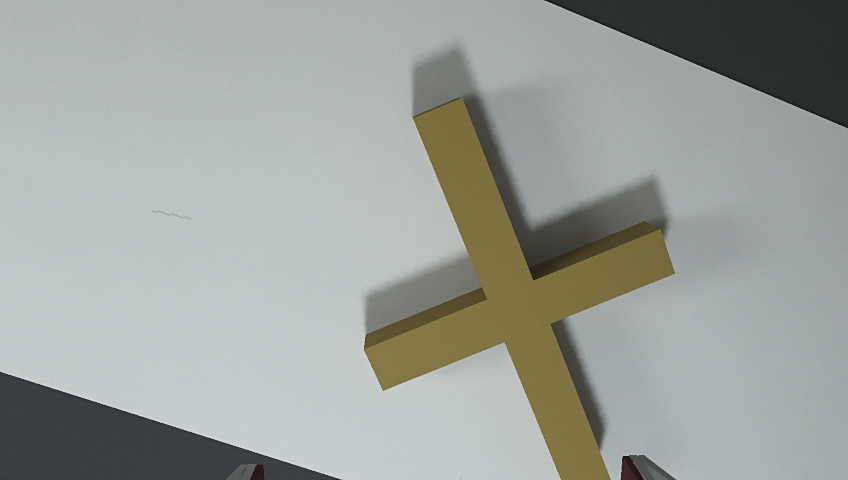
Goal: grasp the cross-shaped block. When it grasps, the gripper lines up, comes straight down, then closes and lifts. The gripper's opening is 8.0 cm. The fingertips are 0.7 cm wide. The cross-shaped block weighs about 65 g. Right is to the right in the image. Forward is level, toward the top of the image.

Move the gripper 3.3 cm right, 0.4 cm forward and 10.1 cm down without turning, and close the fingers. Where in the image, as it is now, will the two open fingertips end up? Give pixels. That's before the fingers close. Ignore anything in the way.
[407, 312] and [619, 309]

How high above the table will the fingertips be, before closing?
1.1 cm

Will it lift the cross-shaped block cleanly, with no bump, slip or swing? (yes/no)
yes
